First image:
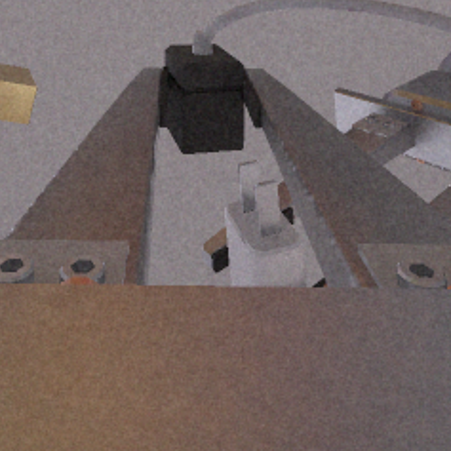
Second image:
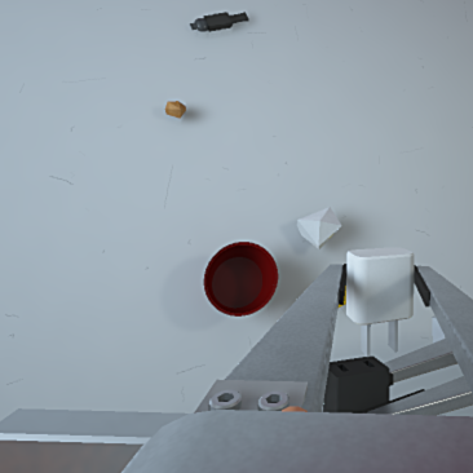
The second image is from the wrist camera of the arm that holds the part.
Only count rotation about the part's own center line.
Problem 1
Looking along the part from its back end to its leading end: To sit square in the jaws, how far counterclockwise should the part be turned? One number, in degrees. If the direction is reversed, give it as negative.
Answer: -22.4

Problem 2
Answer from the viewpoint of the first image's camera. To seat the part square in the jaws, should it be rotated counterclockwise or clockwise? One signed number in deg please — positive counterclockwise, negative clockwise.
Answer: 22.4
